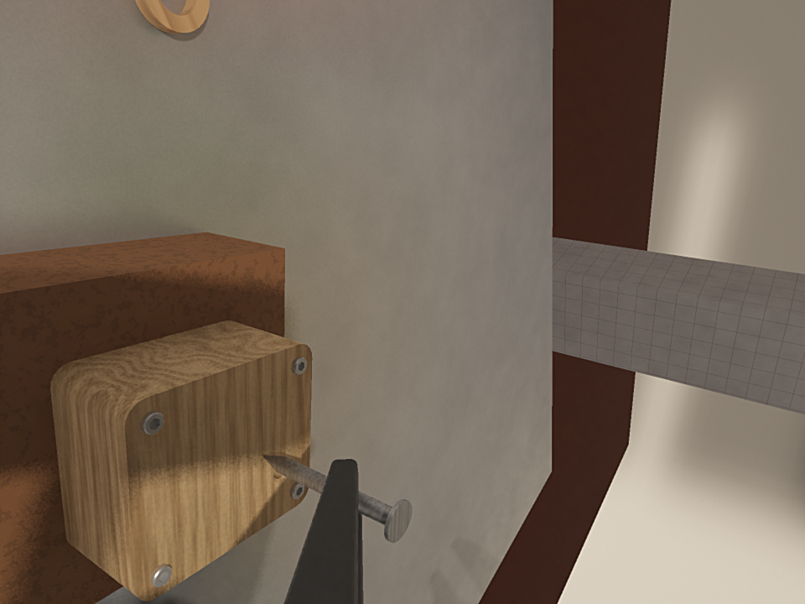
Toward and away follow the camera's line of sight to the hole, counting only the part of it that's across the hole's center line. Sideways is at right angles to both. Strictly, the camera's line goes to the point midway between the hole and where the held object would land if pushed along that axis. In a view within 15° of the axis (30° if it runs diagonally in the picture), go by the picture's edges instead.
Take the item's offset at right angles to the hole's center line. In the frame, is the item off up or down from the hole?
up
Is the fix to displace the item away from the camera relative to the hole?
Yes
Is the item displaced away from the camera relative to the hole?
No
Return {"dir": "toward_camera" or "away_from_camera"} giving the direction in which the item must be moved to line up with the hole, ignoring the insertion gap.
{"dir": "away_from_camera"}
